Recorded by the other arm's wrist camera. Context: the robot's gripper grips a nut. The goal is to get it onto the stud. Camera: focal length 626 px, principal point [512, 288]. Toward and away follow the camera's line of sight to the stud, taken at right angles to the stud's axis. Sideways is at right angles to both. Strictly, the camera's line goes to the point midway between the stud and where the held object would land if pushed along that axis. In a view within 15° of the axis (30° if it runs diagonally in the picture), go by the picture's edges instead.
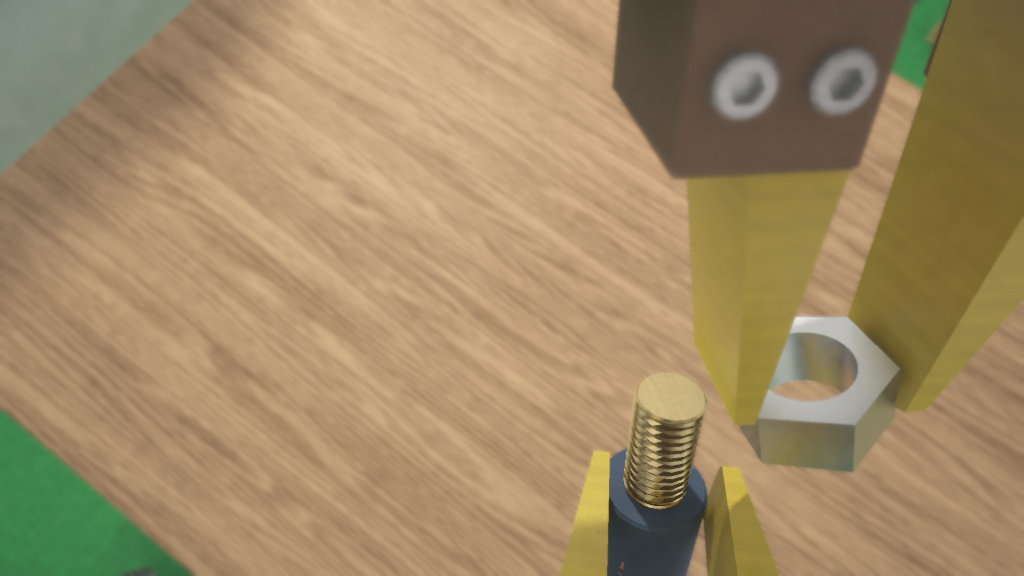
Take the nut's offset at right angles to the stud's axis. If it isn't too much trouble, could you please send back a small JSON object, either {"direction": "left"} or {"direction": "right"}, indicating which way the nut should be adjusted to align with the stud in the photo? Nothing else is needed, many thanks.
{"direction": "left"}
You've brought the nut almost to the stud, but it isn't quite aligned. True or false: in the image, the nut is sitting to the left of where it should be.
False
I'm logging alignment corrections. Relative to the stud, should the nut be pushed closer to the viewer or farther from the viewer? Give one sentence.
It should be pushed farther from the viewer.
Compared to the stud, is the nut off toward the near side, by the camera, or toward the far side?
Toward the near side, 2.0 mm.
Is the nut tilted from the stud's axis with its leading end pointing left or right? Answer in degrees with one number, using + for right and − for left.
14
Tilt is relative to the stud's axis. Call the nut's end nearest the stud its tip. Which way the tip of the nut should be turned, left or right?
It should be turned to the left.
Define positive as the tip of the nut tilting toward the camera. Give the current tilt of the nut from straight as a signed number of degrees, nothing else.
-8
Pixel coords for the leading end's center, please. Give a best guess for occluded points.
[806, 413]
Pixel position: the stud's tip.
[671, 395]
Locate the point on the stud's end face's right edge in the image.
[706, 406]
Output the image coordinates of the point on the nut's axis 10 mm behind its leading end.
[804, 366]
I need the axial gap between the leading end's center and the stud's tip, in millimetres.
6.8 mm
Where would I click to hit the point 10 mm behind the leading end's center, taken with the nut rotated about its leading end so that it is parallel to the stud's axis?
[825, 362]
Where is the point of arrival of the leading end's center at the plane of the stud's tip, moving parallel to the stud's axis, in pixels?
[794, 444]
